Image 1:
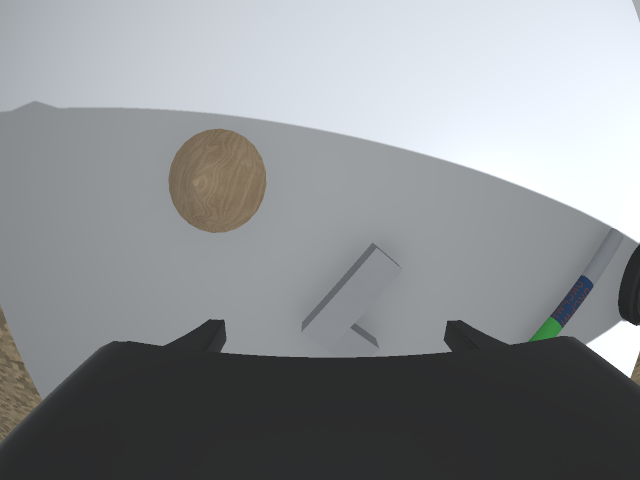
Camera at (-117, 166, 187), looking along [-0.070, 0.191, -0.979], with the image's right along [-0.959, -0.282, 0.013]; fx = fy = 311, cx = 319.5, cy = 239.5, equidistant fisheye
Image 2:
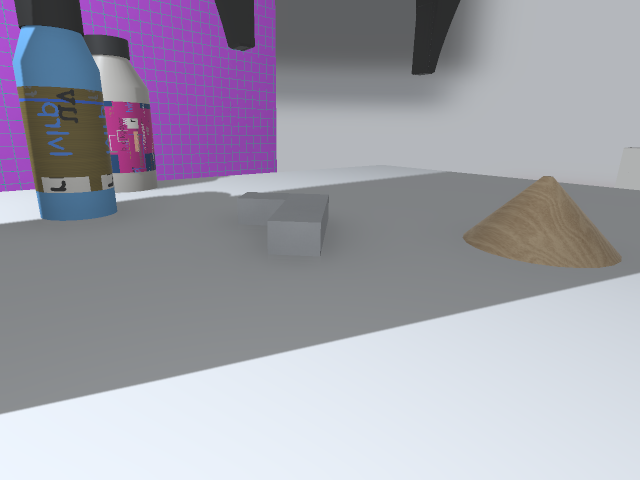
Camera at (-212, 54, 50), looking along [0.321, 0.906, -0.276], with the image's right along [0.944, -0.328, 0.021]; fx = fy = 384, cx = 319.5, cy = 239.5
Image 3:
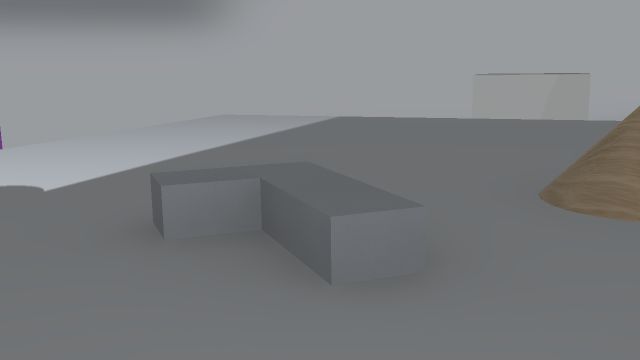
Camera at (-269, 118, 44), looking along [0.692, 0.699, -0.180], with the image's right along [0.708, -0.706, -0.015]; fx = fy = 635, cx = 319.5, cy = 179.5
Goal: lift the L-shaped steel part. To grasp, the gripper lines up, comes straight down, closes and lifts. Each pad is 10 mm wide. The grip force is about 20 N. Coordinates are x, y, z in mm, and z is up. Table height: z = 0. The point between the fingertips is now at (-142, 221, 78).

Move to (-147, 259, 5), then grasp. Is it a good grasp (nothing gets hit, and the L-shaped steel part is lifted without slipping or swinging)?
Yes.
